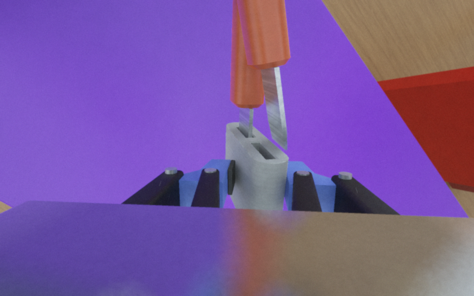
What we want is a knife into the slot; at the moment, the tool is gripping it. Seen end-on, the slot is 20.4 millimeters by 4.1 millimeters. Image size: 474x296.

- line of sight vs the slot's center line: 71°
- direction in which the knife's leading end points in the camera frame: [0.18, 0.92, 0.36]
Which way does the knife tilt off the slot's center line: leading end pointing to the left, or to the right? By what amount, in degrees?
12° right
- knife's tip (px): [279, 143]
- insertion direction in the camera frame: [-0.04, 0.94, 0.33]
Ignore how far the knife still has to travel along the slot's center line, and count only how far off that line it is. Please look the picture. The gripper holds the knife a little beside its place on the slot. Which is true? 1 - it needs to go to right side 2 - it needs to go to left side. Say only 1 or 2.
2
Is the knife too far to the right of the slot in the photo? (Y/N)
Y
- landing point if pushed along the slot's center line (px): [279, 145]
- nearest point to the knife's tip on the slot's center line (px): [262, 147]
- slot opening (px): [262, 149]
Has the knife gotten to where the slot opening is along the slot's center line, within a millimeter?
yes
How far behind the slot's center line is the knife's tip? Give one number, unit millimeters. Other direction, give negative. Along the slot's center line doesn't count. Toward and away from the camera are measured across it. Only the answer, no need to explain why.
7
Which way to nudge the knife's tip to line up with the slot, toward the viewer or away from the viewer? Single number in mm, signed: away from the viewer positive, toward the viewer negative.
-7
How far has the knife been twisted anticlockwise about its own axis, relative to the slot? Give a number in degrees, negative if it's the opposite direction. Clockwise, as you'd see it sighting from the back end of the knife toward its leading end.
-3
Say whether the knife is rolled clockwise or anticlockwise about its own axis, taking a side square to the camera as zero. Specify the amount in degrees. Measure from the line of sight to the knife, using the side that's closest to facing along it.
17° anticlockwise
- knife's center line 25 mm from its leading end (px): [271, 85]
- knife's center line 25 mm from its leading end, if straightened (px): [285, 83]
